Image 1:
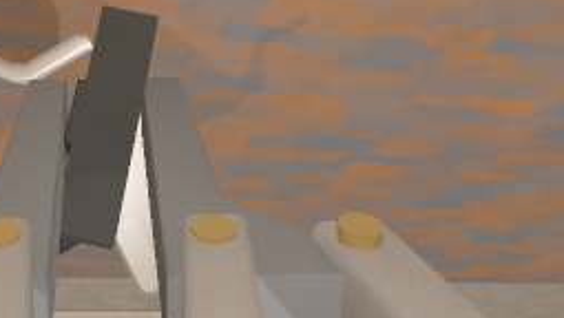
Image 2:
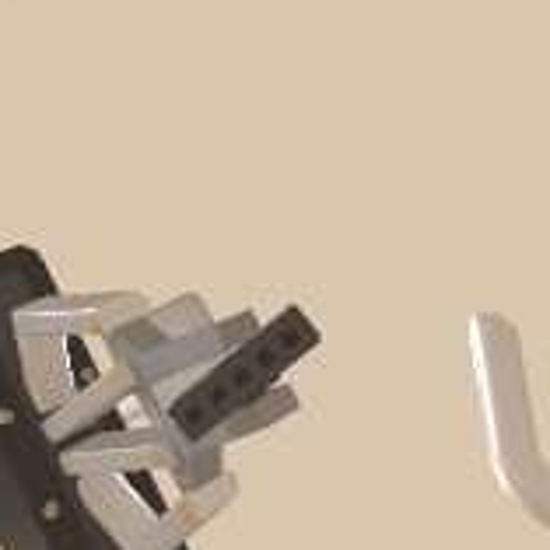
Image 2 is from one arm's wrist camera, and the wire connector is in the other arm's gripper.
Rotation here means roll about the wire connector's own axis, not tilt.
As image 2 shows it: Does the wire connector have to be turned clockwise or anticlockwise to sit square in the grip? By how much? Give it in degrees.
Clockwise, 13°
